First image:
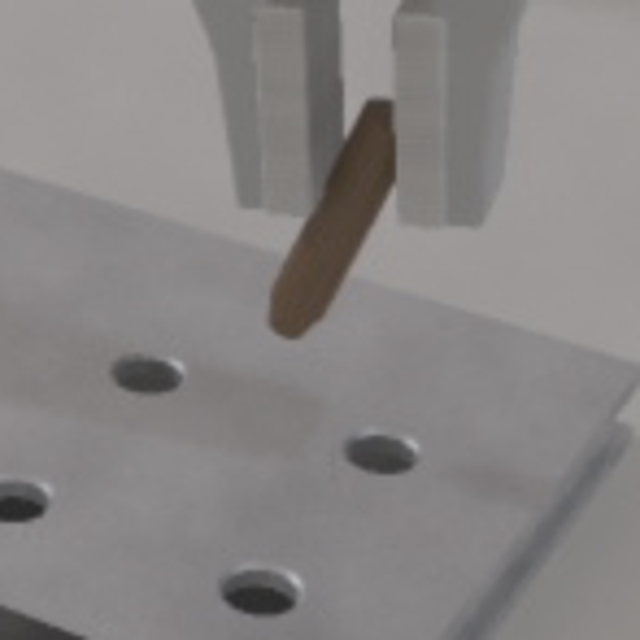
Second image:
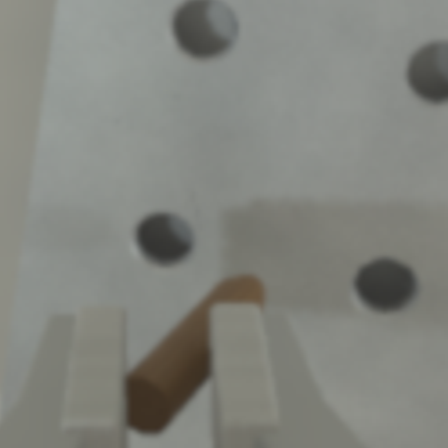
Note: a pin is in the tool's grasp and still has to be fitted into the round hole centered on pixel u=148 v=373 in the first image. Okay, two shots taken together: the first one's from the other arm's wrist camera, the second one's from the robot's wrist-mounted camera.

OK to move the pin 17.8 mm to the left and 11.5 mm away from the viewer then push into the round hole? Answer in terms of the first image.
Not yet. Tilt the pin's rear end 19° to the left and 5° away from the viewer, pivoting on its leading end. Then make that move, and push it straight in.
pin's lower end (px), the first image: (285, 327)
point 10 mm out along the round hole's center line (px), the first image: (151, 310)
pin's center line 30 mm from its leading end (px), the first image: (378, 146)
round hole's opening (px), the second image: (384, 288)
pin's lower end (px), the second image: (249, 289)
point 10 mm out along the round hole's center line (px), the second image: (388, 317)
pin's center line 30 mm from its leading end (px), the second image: (158, 388)
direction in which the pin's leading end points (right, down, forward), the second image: [0.48, -0.29, 0.83]
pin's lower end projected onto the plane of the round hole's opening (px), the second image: (254, 245)
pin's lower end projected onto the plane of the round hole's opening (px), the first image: (276, 428)
